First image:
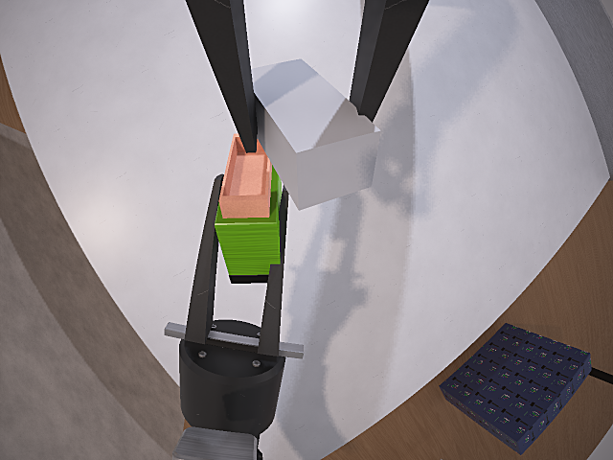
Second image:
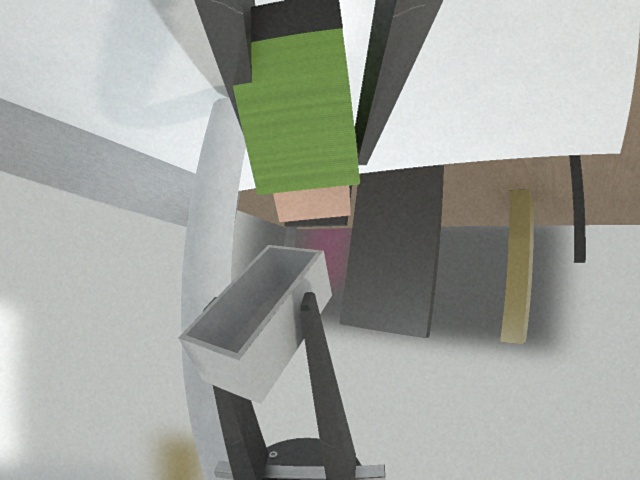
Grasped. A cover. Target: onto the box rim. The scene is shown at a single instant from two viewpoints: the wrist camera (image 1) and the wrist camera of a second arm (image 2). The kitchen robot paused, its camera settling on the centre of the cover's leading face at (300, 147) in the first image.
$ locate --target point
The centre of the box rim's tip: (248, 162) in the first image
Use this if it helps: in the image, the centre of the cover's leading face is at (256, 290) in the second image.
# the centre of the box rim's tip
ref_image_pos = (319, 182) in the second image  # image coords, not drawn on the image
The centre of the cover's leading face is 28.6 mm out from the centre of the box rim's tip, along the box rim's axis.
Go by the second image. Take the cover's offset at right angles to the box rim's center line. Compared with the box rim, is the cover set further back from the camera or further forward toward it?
Further forward
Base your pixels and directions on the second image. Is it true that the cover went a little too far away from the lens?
No
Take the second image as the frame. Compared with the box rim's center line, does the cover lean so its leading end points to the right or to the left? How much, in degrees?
left, 1°
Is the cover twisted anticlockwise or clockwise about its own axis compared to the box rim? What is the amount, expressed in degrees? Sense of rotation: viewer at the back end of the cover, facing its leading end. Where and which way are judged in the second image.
anticlockwise, 22°
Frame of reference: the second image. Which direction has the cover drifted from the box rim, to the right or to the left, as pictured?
It has drifted to the left.
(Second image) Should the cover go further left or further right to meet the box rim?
right
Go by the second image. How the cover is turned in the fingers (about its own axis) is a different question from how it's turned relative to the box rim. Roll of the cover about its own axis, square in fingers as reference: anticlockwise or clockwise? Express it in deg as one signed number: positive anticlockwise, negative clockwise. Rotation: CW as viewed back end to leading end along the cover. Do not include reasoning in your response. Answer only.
22
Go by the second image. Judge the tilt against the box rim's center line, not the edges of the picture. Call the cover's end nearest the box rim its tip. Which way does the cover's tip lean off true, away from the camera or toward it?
Away
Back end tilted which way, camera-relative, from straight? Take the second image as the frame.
Toward the camera.
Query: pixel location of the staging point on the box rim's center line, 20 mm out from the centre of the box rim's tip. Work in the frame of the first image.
(244, 130)
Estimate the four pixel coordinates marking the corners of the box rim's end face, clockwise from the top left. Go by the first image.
(233, 133), (272, 132), (267, 199), (218, 201)
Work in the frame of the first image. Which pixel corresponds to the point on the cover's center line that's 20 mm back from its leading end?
(299, 105)
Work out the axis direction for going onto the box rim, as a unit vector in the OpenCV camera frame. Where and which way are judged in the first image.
[-0.02, 0.66, 0.75]
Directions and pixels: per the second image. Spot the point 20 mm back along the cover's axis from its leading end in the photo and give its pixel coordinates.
(269, 328)
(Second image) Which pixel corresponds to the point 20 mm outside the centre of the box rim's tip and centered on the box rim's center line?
(326, 226)
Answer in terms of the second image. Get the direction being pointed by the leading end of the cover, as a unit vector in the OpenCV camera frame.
[-0.16, -0.86, -0.49]
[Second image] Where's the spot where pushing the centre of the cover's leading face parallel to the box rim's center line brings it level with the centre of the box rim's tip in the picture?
(236, 226)
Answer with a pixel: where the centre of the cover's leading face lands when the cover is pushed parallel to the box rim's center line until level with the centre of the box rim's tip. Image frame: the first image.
(300, 198)
